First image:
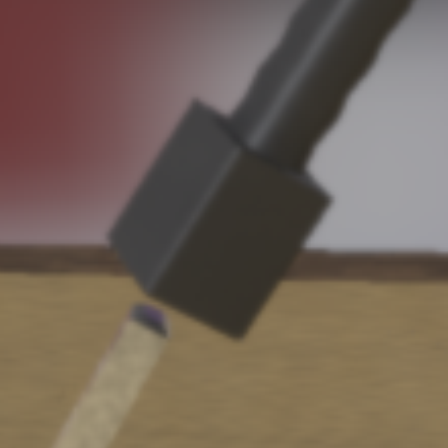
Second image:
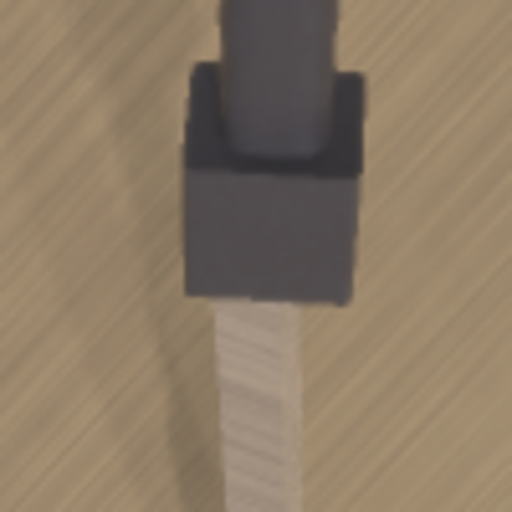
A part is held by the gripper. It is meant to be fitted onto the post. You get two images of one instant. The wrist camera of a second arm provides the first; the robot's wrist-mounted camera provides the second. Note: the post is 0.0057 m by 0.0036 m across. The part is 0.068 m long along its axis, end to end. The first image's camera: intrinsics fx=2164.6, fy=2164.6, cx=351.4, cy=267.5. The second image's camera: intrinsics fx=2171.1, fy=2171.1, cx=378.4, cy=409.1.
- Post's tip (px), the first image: (154, 313)
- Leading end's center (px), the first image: (171, 290)
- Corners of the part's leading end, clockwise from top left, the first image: (102, 236), (198, 285), (243, 345), (142, 295)
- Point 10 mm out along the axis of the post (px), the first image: (212, 210)
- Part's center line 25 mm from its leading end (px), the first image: (335, 36)
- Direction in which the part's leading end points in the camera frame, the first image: [-0.54, 0.83, 0.15]
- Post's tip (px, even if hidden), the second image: (255, 268)
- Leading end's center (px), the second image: (271, 250)
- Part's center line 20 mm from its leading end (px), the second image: (277, 59)
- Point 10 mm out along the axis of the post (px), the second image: (252, 184)
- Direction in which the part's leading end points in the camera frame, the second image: [-0.06, 0.58, 0.81]
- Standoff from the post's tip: 2.7 mm
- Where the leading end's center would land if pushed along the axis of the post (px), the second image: (271, 272)
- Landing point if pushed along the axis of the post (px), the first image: (156, 317)

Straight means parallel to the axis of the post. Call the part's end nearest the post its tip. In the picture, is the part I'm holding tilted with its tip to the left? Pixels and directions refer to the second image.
Yes

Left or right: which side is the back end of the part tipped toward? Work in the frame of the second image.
Right

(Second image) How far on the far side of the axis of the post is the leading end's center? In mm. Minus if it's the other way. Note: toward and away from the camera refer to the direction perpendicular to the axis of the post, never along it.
-0.4

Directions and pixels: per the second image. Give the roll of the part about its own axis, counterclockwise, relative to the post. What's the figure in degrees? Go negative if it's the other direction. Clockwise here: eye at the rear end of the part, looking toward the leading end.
21.6

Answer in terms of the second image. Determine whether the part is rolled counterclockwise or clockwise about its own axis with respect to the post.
Counterclockwise

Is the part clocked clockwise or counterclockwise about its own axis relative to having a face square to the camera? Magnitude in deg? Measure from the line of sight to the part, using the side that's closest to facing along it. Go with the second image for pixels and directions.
Clockwise, 1.9 degrees

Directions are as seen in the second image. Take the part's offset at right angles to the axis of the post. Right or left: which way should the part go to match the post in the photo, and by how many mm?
Left, 1.2 mm

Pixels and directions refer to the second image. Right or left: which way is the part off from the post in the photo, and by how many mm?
Right, 1.2 mm
